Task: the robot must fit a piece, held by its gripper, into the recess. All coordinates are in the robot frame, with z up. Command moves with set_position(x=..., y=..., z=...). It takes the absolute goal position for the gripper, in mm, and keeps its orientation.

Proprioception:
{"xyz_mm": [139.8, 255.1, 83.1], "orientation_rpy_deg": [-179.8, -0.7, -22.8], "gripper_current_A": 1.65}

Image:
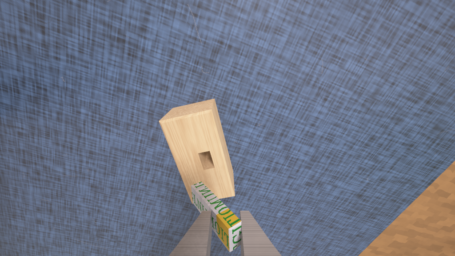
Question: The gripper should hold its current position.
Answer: set_position(x=139.8, y=255.1, z=83.1)

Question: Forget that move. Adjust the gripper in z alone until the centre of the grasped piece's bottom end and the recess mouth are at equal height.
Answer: set_position(x=139.8, y=255.1, z=70.2)
